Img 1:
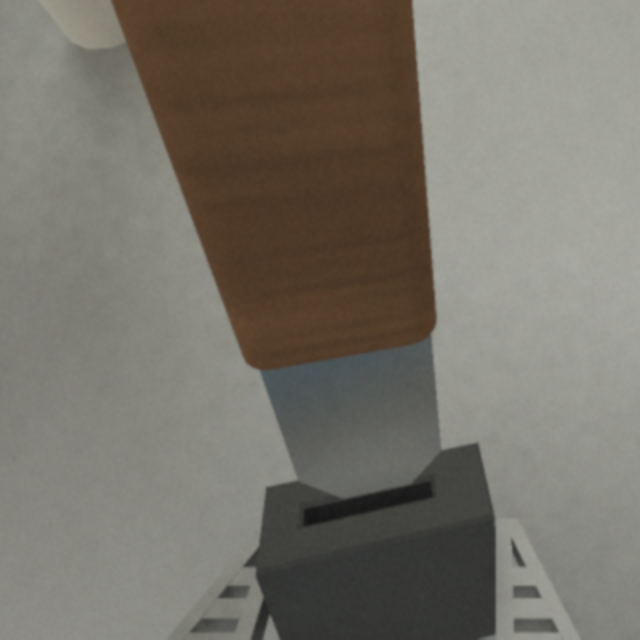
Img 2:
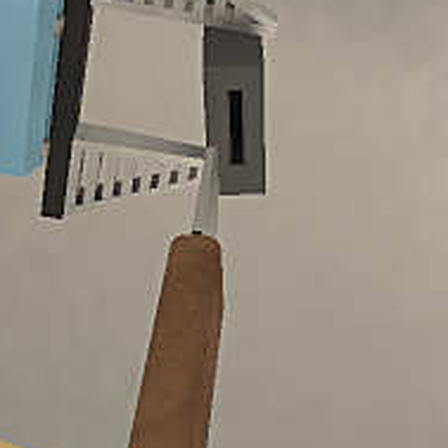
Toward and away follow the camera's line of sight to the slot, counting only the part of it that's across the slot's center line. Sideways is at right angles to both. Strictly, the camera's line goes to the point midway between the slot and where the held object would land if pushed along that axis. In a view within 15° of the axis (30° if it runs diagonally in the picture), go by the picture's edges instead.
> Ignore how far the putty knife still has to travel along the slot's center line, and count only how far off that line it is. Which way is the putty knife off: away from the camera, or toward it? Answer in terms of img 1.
toward

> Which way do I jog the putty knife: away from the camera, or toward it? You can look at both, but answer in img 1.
away

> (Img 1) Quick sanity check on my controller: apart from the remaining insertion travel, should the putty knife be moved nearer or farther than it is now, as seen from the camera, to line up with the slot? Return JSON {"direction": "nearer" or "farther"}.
{"direction": "farther"}

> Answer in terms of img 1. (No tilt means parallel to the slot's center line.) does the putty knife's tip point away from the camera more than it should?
yes

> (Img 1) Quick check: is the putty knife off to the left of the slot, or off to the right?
It's off to the right.

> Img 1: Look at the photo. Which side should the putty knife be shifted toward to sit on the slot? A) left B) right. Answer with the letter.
A

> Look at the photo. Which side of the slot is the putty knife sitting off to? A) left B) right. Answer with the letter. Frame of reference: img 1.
B
